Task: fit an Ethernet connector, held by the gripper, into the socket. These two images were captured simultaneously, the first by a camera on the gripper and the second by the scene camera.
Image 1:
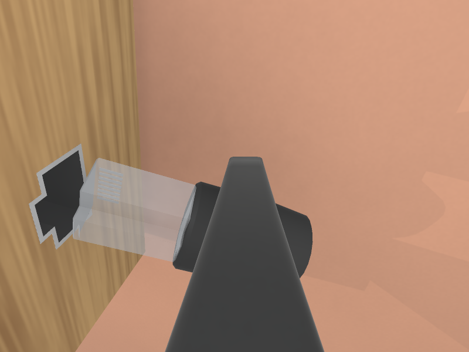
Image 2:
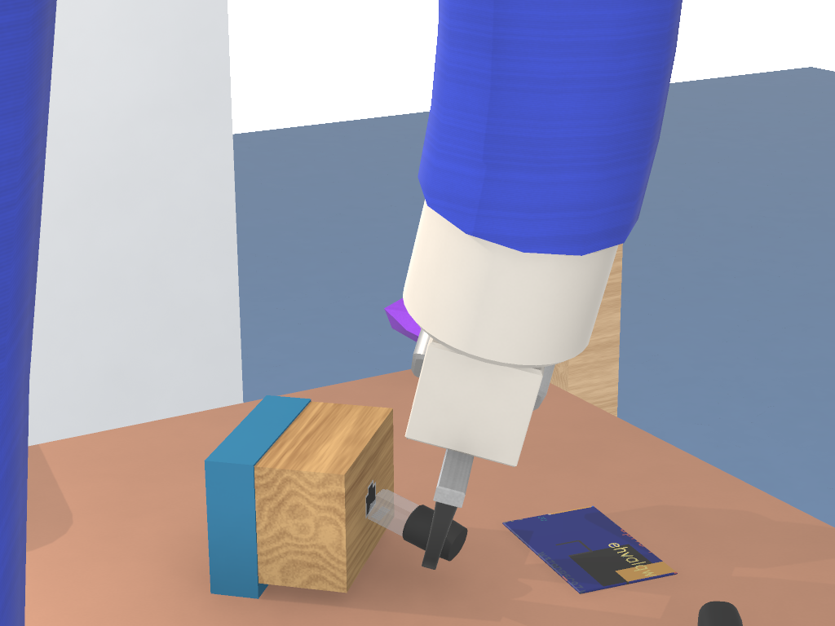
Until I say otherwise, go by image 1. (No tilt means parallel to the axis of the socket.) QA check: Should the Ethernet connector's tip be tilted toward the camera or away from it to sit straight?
The tip should be tilted 20.8° away from the camera.

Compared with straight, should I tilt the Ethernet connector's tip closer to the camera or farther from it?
Farther from the camera.

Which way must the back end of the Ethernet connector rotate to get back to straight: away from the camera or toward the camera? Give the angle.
Toward the camera, 20.8°

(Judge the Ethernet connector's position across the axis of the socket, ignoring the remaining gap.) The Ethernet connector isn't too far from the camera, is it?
Yes, it is.

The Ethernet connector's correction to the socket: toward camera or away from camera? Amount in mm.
Toward camera, 0.9 mm.
